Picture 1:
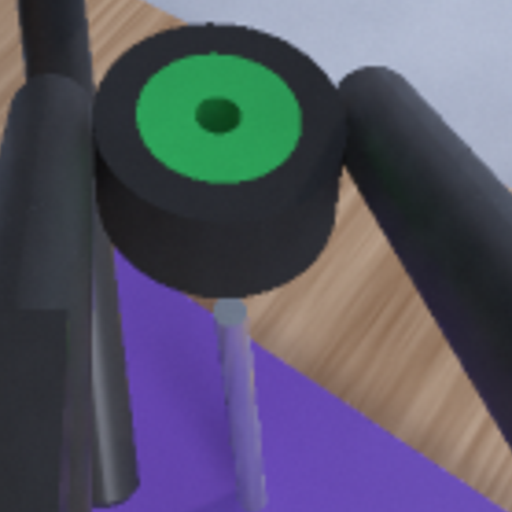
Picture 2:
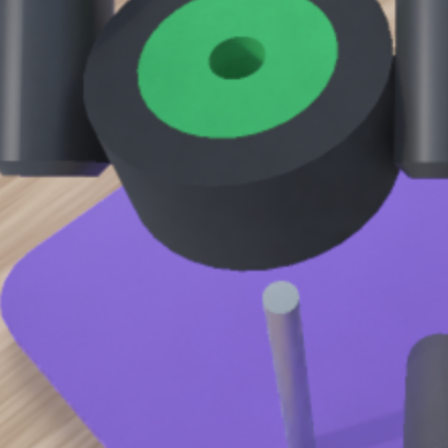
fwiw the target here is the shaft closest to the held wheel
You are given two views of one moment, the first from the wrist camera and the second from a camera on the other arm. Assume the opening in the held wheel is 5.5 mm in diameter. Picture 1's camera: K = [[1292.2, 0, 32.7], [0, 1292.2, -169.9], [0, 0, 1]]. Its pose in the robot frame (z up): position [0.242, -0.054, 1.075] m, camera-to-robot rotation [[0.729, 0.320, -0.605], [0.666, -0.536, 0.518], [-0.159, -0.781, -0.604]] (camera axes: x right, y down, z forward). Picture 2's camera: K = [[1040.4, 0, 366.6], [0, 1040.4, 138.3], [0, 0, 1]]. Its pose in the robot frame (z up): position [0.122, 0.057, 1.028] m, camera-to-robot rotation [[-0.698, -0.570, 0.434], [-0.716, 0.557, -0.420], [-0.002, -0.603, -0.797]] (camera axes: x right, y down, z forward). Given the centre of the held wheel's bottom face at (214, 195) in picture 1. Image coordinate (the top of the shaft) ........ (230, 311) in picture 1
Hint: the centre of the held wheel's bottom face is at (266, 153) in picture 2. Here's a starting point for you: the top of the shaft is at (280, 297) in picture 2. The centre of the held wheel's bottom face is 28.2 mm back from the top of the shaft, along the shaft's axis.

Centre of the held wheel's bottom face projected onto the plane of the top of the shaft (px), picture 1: (230, 322)
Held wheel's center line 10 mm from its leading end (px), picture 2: (247, 93)
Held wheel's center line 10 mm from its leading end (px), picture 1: (216, 143)
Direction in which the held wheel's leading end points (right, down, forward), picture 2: [0.10, 0.61, 0.79]
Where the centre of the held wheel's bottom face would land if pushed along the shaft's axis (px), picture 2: (283, 285)
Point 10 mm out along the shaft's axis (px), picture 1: (225, 269)
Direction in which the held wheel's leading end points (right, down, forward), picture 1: [0.06, 0.79, 0.61]
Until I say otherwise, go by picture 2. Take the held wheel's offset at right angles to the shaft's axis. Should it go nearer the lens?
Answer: Yes
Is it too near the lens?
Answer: No
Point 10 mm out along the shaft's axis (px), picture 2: (274, 256)
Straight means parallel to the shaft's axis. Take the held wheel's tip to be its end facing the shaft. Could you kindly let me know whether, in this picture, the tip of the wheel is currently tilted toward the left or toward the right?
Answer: The tip is tilted toward the right.
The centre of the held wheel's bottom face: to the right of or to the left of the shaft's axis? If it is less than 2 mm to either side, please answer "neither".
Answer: neither
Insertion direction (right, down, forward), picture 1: [0.16, 0.78, 0.60]
